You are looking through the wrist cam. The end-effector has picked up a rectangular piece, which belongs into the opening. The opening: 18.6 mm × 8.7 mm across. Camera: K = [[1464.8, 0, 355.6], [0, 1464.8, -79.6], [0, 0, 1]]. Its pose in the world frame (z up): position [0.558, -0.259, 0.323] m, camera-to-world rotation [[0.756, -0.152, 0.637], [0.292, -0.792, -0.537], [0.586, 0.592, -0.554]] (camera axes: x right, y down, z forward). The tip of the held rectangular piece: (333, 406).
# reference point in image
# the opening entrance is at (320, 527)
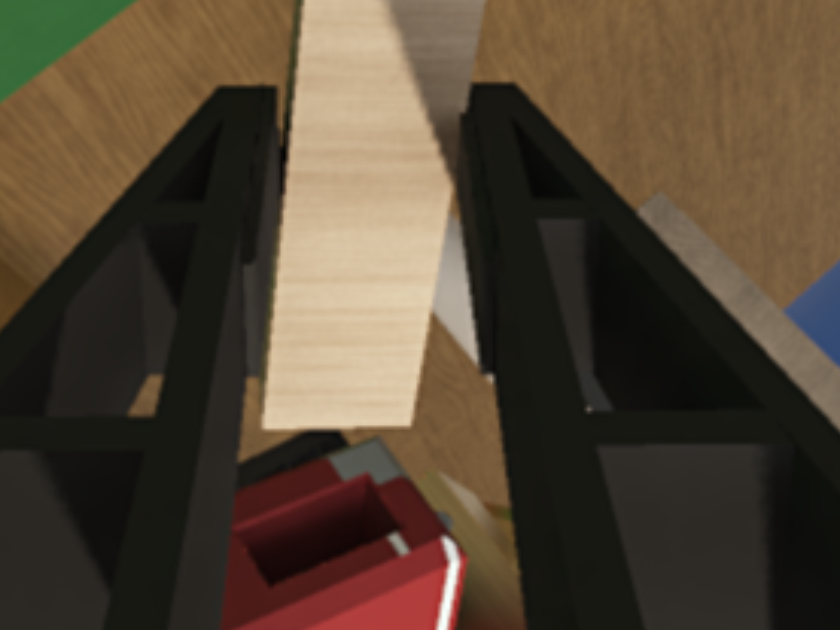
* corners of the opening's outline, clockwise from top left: (236, 528), (367, 475), (402, 526), (269, 584)
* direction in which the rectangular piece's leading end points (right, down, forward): [-0.10, 0.85, 0.52]
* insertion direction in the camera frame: [-0.09, 0.88, 0.47]
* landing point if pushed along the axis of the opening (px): (319, 525)
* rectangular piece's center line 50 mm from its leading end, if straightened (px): (375, 46)

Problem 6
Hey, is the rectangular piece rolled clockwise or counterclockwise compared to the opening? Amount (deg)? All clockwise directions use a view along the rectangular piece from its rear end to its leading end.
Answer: clockwise, 24°

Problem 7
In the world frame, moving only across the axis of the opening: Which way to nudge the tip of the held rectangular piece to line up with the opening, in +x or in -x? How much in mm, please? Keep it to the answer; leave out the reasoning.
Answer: -x, 0.1 mm

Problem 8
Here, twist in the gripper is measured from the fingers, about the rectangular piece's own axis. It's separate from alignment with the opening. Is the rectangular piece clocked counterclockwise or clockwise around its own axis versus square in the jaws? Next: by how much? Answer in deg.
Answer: counterclockwise, 6°

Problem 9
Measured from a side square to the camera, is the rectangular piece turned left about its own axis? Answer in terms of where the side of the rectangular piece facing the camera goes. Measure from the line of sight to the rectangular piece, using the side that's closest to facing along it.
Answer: no

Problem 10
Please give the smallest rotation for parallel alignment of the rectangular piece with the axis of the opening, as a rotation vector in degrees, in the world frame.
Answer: [-3, -1, -2]

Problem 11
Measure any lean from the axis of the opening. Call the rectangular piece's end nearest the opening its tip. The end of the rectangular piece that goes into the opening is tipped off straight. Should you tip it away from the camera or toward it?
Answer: toward

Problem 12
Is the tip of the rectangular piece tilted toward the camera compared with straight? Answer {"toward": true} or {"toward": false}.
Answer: {"toward": false}

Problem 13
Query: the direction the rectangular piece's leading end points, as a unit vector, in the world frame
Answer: [0.13, -0.98, 0.15]

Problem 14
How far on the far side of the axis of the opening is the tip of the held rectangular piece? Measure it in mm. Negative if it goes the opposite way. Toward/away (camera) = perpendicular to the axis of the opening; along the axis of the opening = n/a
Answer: 0.3

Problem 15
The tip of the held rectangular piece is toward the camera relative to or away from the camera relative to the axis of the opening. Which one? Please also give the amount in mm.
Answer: away, 0.3 mm
